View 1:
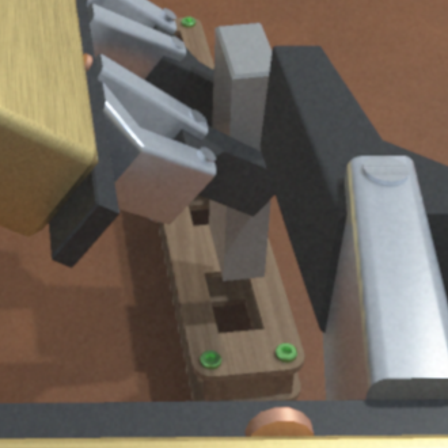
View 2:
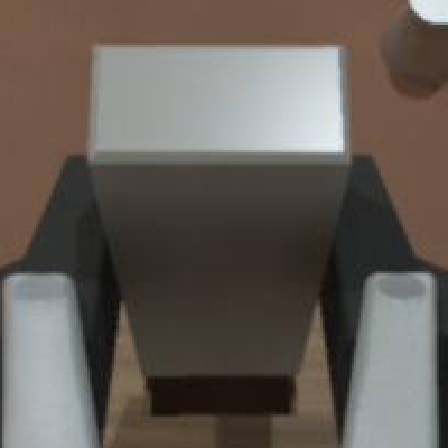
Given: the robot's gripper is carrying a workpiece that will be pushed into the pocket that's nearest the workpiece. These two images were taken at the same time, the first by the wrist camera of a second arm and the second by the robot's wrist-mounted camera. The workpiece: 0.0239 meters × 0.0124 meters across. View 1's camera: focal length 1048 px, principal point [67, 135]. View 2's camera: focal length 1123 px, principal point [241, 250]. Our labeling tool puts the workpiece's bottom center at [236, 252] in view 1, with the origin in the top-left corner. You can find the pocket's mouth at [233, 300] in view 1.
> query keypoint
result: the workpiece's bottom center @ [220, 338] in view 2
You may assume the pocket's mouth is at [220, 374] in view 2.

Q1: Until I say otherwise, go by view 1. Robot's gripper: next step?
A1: It's lined up and straight, so guide it straight in.
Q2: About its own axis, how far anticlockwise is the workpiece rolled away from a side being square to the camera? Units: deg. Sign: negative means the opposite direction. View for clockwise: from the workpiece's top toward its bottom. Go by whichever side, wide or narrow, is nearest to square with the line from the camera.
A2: 13
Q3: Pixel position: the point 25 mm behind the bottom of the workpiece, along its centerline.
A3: [239, 191]
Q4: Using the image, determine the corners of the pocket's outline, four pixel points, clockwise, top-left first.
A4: [203, 272], [247, 268], [264, 329], [218, 333]
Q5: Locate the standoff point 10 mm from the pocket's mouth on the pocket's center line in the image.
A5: [234, 278]
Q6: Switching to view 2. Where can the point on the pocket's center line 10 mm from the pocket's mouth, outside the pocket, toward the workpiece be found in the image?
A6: [220, 358]
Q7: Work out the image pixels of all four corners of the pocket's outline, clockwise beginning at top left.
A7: [145, 334], [294, 333], [297, 415], [144, 416]
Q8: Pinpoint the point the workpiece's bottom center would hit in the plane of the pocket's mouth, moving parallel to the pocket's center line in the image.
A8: [220, 374]
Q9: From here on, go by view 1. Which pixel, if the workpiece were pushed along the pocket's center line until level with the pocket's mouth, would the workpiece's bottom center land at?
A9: [233, 300]
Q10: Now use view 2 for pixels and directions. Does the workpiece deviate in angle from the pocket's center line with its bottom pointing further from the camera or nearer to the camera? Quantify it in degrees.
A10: 0°
